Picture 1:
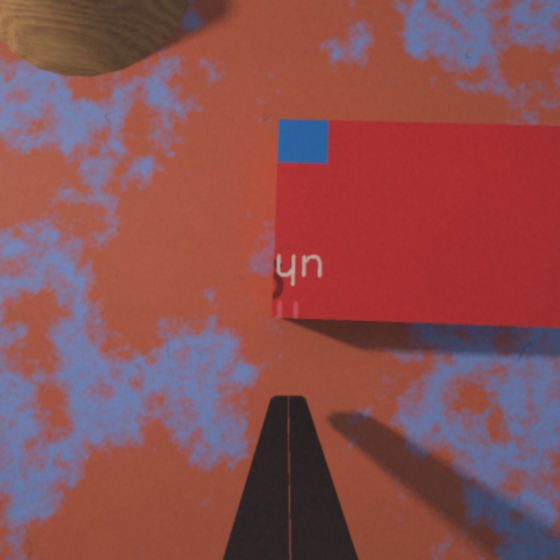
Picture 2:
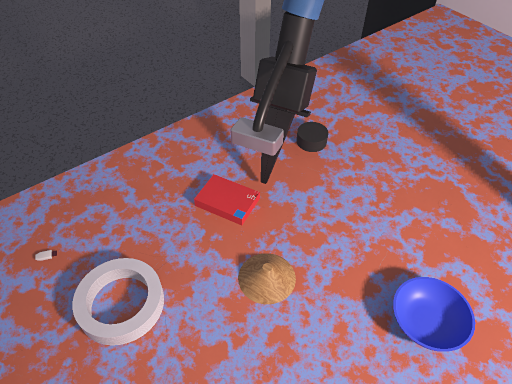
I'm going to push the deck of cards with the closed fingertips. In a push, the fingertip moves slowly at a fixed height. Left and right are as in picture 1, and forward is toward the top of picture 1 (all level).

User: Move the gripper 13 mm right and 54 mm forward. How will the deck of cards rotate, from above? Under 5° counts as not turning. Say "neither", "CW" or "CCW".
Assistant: CW

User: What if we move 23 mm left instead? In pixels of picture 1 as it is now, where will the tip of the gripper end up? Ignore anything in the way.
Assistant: [212, 399]
